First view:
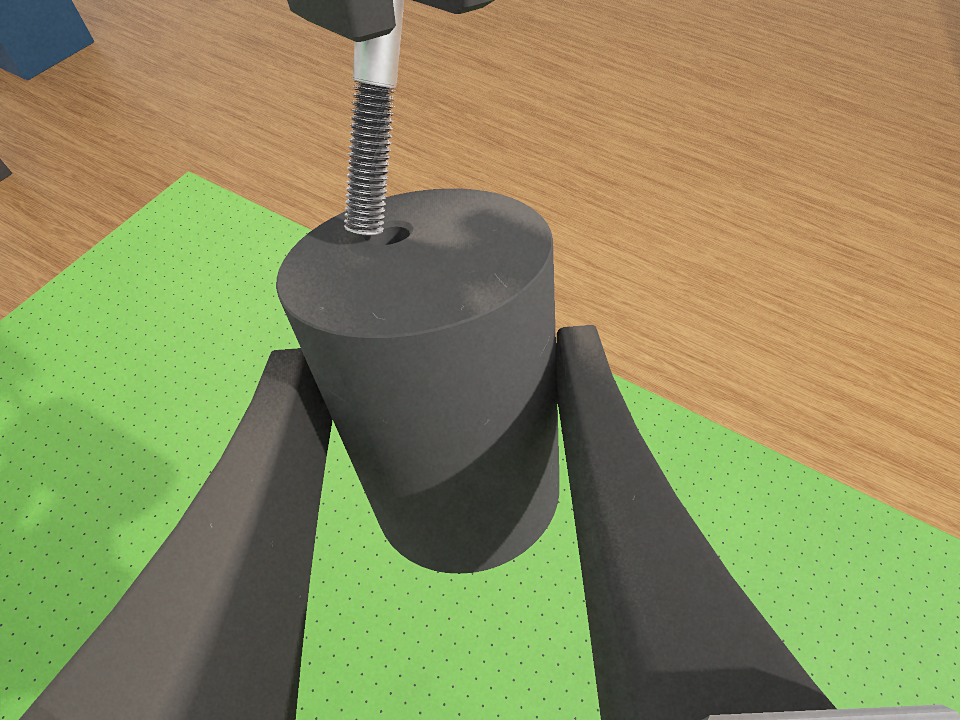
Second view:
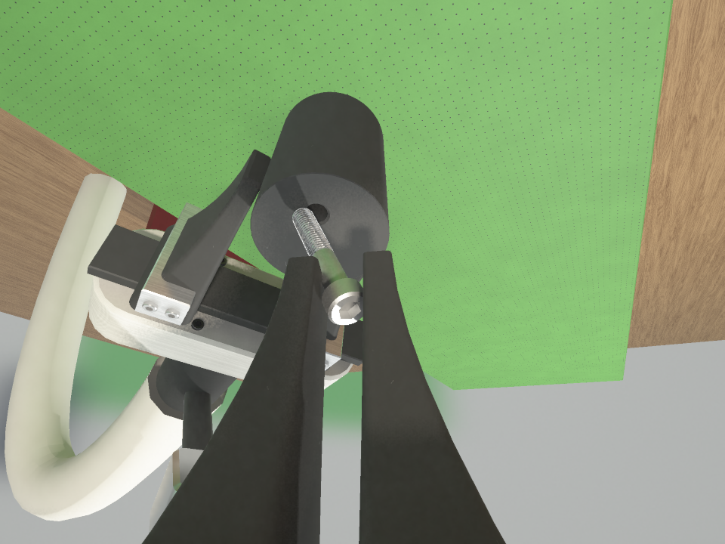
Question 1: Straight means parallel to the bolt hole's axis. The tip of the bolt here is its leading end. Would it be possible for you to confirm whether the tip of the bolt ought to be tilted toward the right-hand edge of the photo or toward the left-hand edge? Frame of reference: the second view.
It ought to be tilted toward the right-hand edge.
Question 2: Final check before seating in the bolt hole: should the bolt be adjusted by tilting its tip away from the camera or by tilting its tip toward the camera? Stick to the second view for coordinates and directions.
It should be adjusted by tilting its tip 8° toward the camera.
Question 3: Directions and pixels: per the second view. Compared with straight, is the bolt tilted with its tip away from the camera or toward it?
It's tilted with its tip away from the camera.
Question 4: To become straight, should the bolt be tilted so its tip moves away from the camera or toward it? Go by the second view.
It should be tilted so its tip moves toward the camera.
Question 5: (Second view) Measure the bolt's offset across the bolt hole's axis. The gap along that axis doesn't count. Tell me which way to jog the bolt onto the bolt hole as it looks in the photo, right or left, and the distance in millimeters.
Right, 4 millimeters
